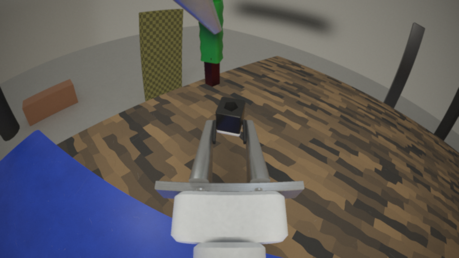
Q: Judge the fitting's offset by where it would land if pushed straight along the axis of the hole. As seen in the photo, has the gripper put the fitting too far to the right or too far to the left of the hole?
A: It has put it too far to the left.
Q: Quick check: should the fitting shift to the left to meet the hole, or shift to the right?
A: It should shift to the right.
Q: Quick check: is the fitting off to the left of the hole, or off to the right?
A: It's off to the left.
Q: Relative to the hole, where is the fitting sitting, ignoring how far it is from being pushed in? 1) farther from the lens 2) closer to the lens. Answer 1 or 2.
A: 1
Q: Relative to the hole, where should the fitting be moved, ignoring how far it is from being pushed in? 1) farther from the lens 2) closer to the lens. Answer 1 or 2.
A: 2
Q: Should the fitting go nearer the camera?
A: Yes
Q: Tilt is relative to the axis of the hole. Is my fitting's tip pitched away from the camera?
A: No.
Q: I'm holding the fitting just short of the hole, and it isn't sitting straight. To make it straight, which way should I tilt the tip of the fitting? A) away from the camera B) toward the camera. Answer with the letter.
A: A
